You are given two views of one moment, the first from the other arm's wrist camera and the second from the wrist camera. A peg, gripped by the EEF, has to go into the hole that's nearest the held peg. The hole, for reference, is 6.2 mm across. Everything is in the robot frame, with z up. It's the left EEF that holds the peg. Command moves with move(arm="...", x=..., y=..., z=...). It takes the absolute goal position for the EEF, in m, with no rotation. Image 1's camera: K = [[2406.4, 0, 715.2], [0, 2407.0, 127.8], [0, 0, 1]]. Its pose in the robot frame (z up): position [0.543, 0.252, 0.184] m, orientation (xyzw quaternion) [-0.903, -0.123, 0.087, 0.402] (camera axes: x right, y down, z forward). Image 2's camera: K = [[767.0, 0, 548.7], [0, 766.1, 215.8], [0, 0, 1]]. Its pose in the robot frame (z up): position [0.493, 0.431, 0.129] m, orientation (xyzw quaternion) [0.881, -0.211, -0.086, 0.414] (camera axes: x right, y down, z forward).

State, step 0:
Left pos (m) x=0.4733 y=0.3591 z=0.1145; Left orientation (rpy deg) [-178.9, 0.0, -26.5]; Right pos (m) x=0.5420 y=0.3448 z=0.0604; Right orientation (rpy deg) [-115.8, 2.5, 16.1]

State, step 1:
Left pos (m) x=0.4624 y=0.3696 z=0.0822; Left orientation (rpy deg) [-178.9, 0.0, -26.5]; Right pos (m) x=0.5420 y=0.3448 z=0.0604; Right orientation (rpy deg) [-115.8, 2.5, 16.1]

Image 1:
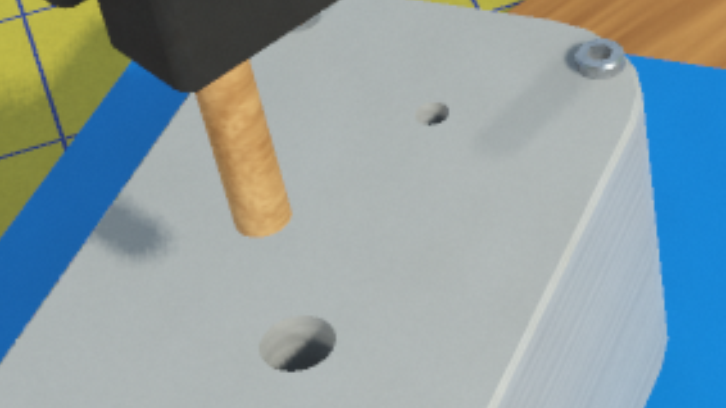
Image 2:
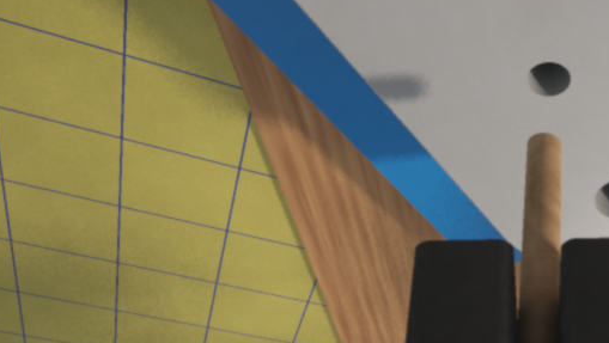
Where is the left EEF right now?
x=0.4624 y=0.3696 z=0.0822

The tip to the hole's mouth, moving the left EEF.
move(arm="left", x=0.4631, y=0.3690, z=0.0690)

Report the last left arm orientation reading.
[-178.9, 0.0, -26.5]

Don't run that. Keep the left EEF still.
move(arm="left", x=0.4624, y=0.3696, z=0.0822)
